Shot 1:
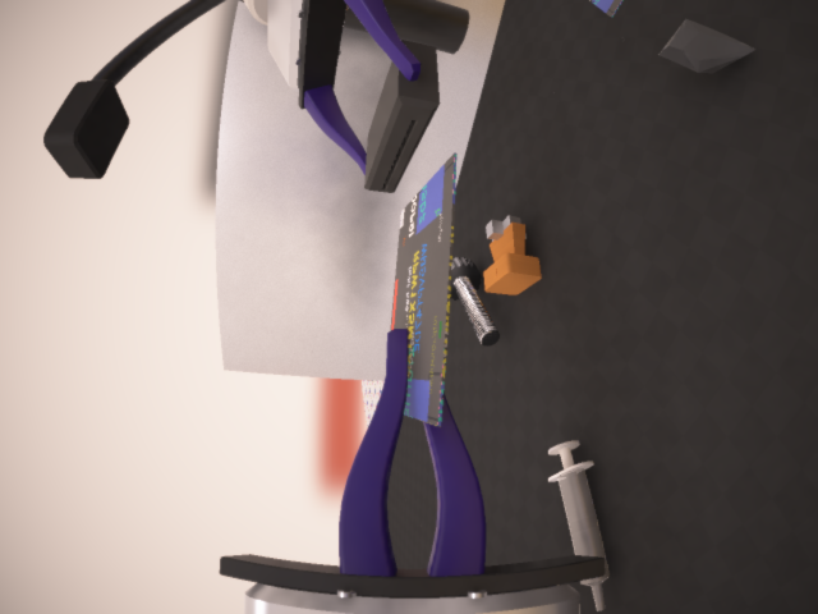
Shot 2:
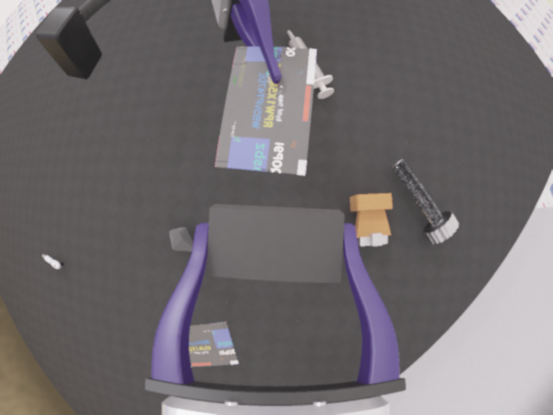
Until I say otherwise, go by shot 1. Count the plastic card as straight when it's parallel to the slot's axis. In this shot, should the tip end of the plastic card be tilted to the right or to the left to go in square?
It should be tilted to the left.
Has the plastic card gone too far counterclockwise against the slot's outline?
No
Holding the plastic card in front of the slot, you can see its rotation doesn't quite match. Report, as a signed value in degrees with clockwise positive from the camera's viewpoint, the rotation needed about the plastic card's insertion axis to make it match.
-4 degrees
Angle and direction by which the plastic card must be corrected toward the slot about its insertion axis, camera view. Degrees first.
4° counterclockwise
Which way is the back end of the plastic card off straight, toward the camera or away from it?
Away from the camera, by 3°.
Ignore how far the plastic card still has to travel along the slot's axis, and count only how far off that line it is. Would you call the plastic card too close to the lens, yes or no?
Yes
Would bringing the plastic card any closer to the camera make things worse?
Yes
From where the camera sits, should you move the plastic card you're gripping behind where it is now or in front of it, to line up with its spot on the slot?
Behind
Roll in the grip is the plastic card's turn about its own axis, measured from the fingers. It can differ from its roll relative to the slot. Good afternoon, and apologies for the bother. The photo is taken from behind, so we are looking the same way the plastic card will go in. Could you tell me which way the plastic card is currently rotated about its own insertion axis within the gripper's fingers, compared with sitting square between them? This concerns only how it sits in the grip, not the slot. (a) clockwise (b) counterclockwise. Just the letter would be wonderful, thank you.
a
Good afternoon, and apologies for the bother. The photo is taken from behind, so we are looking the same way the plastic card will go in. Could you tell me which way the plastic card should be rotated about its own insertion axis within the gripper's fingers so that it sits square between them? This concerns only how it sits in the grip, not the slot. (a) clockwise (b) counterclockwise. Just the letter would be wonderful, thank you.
b
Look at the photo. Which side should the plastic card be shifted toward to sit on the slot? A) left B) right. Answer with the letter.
A
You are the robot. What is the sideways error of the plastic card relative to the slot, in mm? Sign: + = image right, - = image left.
+11.5 mm
